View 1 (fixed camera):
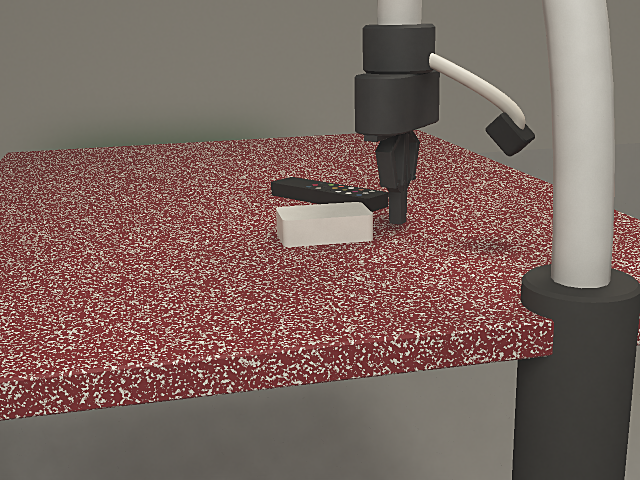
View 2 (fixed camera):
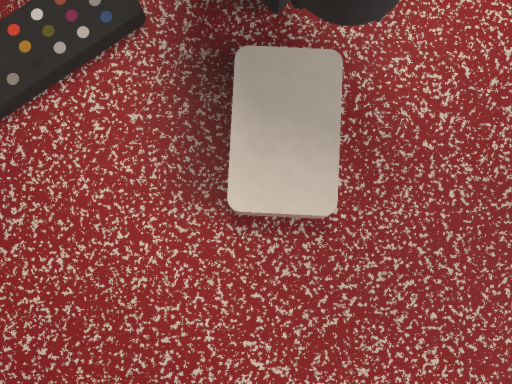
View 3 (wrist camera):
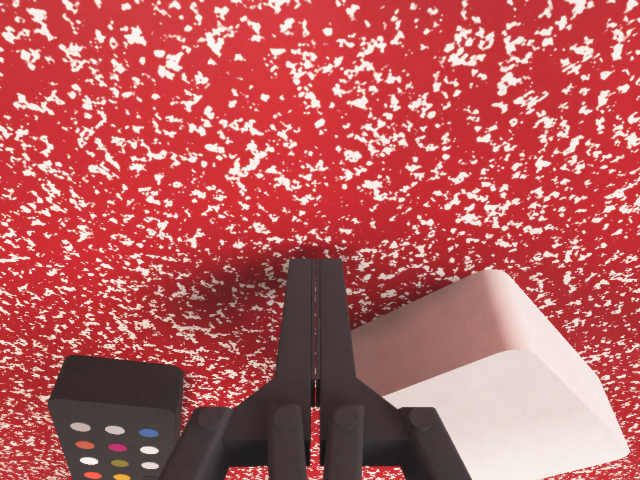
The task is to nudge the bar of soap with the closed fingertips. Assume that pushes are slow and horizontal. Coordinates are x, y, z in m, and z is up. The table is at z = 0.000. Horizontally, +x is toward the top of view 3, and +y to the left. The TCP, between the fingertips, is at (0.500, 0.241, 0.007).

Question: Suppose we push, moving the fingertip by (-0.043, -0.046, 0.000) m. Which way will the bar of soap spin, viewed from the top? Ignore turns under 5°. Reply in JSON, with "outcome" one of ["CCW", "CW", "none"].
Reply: {"outcome": "none"}
